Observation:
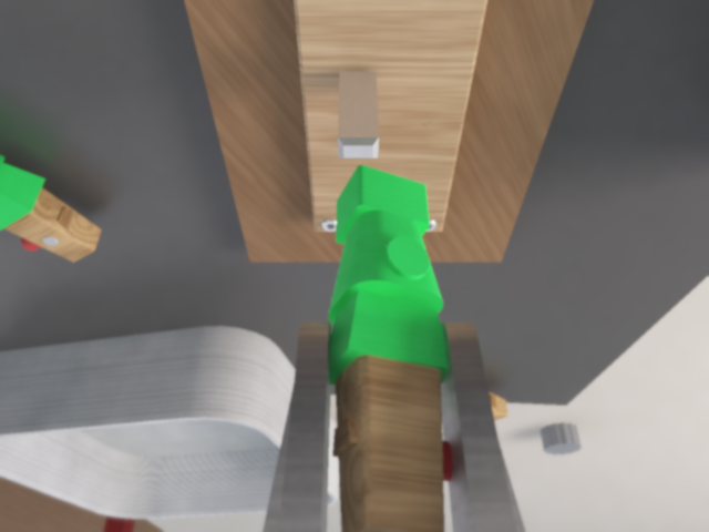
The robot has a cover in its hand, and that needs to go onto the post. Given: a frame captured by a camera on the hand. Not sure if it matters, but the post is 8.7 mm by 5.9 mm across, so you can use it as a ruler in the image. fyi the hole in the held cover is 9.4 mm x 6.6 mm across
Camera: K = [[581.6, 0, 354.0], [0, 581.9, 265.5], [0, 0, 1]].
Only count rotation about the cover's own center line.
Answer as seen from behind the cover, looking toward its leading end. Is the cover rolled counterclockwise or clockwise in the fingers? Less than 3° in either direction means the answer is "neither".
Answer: clockwise
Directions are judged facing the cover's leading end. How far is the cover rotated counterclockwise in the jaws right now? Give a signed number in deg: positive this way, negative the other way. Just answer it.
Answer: 23
